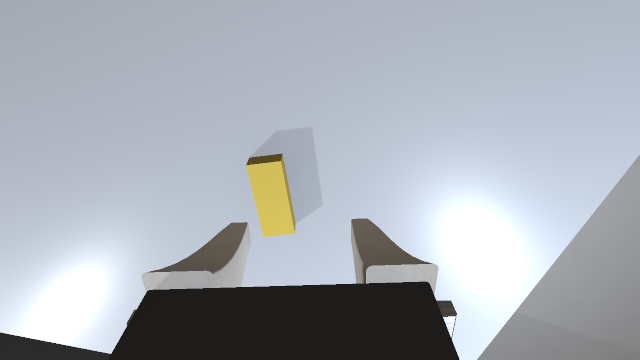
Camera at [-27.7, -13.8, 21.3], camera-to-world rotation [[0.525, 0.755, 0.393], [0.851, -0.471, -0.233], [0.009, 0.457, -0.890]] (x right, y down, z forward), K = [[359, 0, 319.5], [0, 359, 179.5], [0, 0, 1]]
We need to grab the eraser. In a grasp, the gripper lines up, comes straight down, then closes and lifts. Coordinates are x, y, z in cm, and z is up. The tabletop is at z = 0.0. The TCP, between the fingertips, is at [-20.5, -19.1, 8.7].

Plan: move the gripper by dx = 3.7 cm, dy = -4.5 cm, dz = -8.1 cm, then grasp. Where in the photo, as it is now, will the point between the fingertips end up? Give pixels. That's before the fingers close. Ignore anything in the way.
[279, 228]

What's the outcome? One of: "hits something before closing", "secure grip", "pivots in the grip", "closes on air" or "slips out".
secure grip
